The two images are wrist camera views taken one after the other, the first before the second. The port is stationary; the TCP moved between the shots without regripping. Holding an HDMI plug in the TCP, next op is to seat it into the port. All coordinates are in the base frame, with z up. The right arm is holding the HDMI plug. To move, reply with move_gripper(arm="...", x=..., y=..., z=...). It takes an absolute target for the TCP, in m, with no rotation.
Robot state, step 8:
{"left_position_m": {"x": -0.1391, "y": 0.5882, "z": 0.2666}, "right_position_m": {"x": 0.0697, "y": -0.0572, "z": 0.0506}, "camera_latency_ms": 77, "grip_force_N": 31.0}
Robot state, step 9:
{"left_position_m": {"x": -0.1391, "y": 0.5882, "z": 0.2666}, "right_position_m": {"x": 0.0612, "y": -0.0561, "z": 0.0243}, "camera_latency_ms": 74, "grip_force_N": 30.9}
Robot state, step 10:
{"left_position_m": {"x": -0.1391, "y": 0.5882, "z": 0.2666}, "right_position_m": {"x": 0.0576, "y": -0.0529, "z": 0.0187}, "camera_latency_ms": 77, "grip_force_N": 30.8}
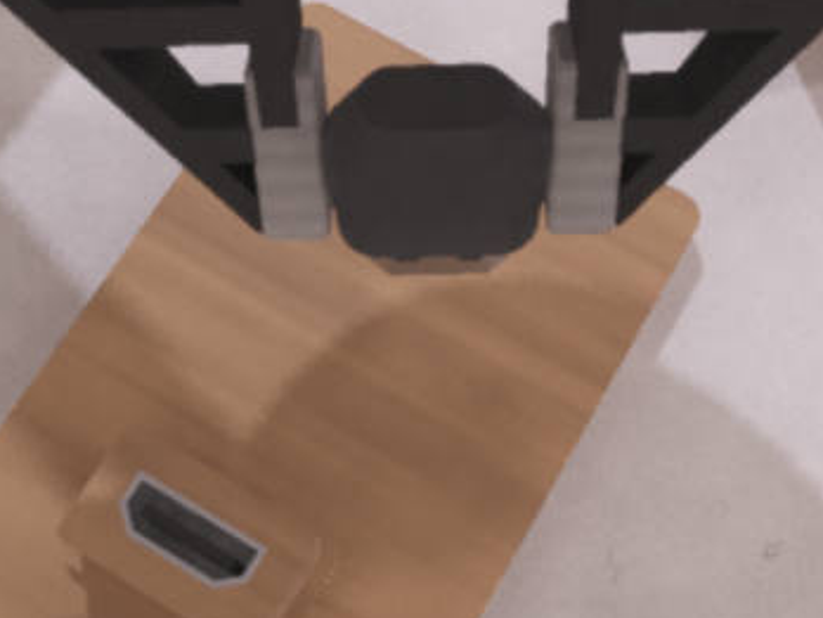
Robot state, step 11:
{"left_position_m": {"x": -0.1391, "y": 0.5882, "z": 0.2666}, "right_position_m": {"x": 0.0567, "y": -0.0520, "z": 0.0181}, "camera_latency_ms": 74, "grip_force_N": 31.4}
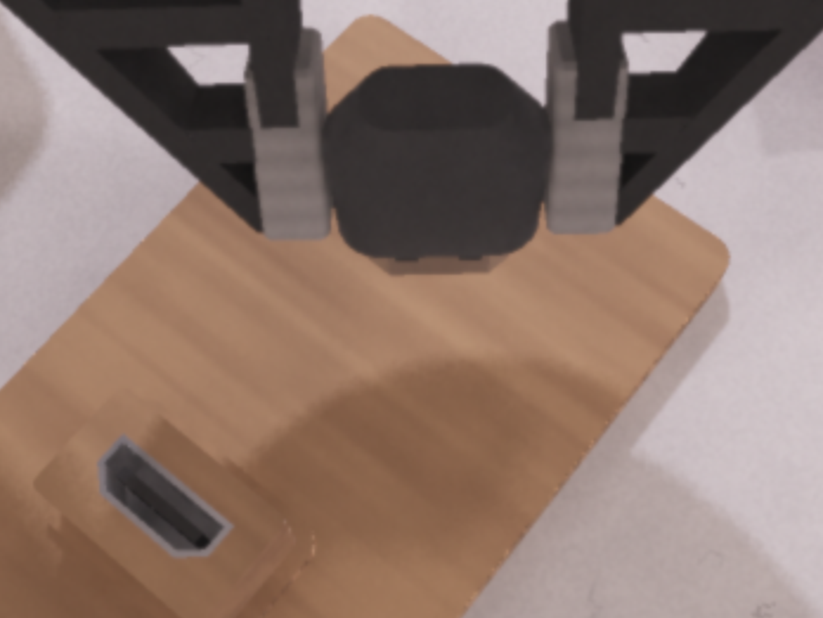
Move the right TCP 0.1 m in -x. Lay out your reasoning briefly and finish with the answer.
Now at {"x": 0.0567, "y": -0.0520, "z": 0.0181}
Move by {"x": -0.1000, "y": 0.0000, "z": 0.0000}
x: 0.0567 - 0.1000 = -0.0433
y: -0.0520 + 0.0000 = -0.0520
z: 0.0181 + 0.0000 = 0.0181
=> move_gripper(arm="right", x=-0.0433, y=-0.0520, z=0.0181)
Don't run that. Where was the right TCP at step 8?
{"x": 0.0697, "y": -0.0572, "z": 0.0506}
